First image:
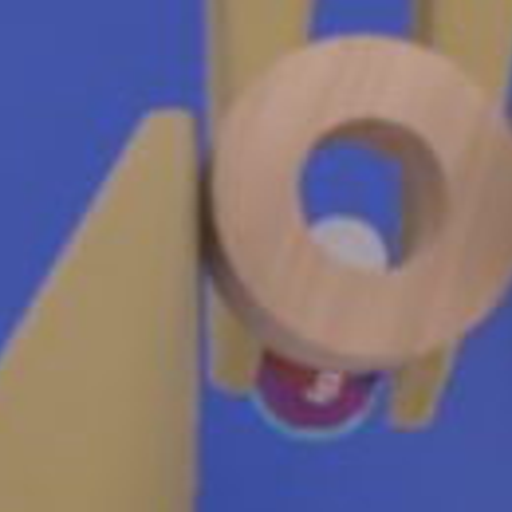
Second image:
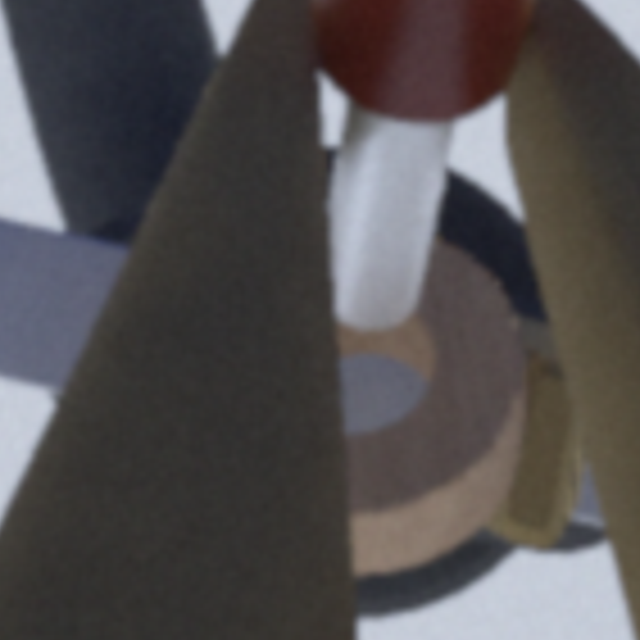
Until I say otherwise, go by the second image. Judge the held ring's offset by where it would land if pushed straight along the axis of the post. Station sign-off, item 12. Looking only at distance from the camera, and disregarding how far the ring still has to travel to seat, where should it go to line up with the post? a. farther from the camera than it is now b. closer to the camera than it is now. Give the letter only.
a

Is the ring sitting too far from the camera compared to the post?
No

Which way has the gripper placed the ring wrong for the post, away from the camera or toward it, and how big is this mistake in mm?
Toward the camera, 2 mm.

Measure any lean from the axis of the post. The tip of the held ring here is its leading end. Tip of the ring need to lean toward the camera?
No

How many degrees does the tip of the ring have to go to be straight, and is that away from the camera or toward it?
3.0°, away from the camera

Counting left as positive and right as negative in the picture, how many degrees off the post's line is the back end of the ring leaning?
-10.4°

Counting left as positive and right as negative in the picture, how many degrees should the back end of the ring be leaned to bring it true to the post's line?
10.4°

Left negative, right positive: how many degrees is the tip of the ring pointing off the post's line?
-10.4°
